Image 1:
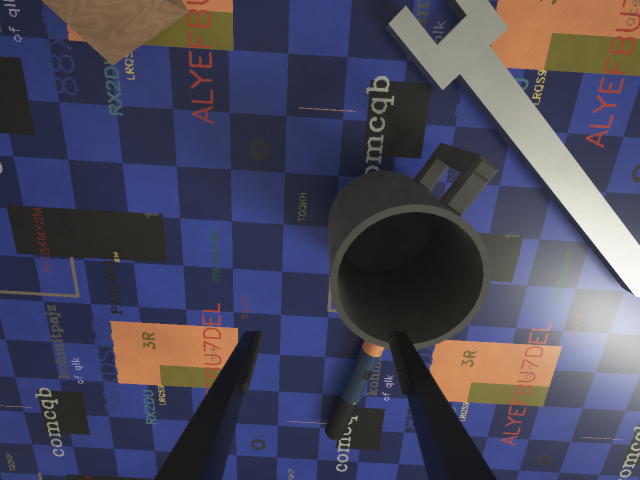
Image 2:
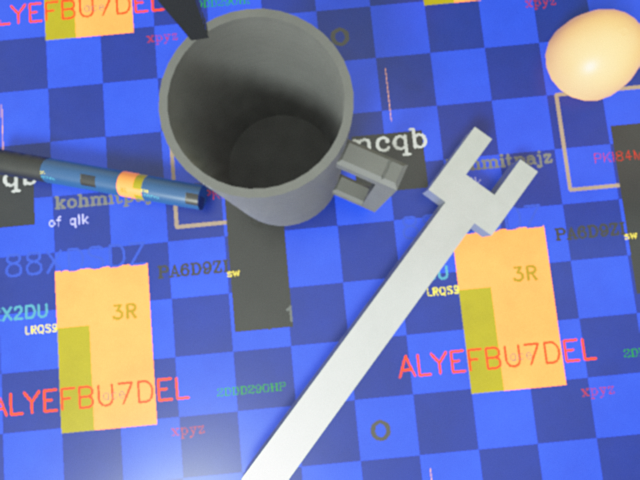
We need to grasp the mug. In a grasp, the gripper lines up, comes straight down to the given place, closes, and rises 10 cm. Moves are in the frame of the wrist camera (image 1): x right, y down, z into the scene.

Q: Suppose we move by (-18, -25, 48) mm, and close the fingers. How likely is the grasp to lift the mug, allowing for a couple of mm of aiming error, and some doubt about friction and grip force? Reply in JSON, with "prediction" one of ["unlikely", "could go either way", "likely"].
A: {"prediction": "could go either way"}
